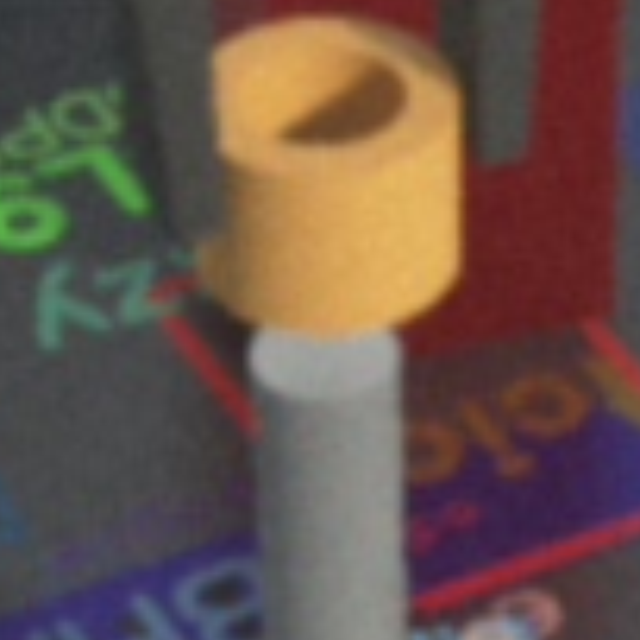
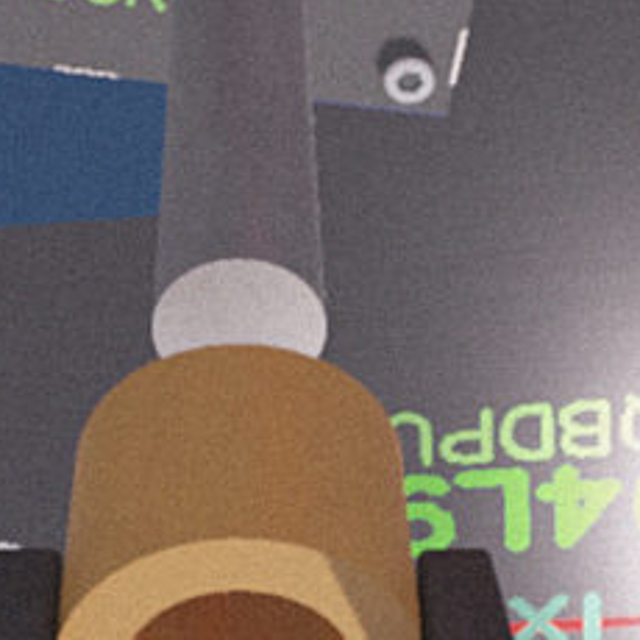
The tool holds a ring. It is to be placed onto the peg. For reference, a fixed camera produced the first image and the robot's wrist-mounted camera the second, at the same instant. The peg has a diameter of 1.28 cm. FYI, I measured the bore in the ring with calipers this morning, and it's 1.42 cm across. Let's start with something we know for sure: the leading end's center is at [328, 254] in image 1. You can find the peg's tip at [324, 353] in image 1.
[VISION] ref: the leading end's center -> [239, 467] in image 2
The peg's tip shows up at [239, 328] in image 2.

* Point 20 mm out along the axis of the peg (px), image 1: [318, 169]

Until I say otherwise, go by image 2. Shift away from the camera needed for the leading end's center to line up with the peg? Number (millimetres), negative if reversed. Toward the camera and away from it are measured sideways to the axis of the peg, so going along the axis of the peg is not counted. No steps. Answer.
-1.7
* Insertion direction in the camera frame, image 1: [-0.08, 0.79, 0.60]
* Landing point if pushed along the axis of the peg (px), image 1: [332, 364]
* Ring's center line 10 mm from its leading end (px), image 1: [325, 160]
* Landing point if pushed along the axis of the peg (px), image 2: [239, 346]
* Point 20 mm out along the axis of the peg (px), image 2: [239, 540]
